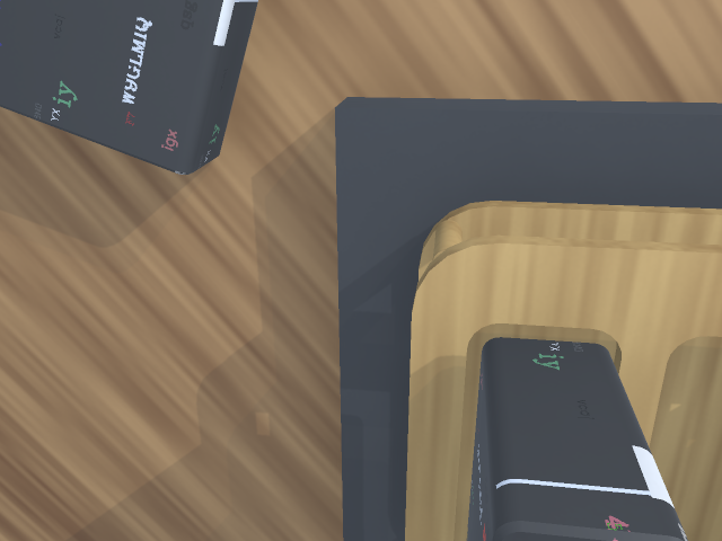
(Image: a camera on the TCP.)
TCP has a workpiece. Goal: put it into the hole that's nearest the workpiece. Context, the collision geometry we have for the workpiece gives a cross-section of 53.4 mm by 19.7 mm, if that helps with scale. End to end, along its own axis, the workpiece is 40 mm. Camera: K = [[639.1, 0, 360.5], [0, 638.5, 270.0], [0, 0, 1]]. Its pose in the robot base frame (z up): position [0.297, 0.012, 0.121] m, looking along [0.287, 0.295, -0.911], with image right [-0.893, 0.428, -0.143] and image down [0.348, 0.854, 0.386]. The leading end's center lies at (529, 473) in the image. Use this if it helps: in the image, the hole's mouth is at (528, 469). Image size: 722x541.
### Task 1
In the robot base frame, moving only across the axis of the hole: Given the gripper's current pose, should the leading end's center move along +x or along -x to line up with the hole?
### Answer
+x
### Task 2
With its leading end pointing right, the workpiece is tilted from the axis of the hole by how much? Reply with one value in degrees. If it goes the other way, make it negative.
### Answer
0
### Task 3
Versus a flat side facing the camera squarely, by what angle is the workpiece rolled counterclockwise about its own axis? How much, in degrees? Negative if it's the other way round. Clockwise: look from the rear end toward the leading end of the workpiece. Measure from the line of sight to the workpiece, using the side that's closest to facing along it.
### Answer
-12
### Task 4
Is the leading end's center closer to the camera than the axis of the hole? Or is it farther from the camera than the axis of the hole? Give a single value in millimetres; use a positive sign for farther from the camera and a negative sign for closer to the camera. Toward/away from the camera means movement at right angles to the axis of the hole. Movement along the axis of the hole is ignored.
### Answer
-3
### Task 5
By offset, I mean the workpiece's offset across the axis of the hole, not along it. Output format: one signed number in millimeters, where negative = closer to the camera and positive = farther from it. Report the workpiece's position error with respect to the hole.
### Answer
-3
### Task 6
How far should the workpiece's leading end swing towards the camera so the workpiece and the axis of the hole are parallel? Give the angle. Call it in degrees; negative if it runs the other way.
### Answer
0
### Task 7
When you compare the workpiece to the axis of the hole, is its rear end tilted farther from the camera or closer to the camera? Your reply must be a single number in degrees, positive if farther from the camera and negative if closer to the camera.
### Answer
0
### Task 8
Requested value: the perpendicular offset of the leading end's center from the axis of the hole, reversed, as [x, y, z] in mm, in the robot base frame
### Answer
[0.8, 3.0, 0.0]
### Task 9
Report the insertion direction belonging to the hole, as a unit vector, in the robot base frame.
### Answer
[0.00, 0.00, -1.00]
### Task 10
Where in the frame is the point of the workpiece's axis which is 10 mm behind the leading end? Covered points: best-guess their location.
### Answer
(535, 515)
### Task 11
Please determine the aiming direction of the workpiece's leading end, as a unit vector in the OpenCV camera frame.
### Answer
[0.14, -0.39, 0.91]
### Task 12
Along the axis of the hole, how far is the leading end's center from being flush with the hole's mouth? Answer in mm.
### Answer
5 mm
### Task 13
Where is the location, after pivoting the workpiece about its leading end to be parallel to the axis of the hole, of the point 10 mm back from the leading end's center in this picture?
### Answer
(535, 515)
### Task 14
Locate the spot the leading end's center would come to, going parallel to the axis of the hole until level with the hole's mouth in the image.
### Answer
(527, 455)
